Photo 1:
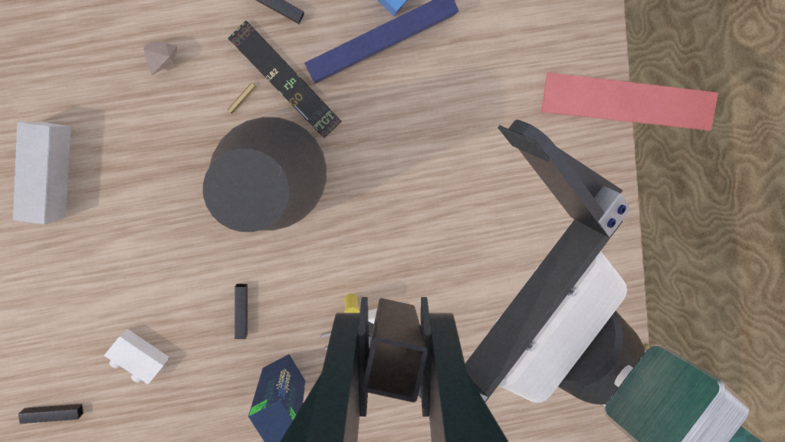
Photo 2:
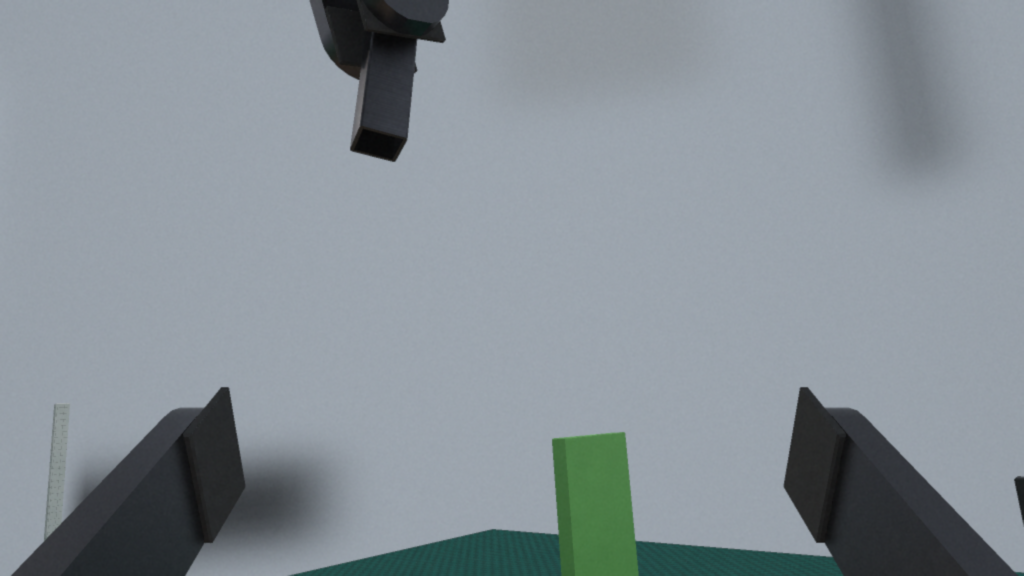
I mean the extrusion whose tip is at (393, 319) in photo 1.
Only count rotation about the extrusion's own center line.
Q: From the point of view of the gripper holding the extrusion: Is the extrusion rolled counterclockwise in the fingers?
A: No
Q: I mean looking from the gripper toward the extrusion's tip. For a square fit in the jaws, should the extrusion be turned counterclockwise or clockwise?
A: Counterclockwise
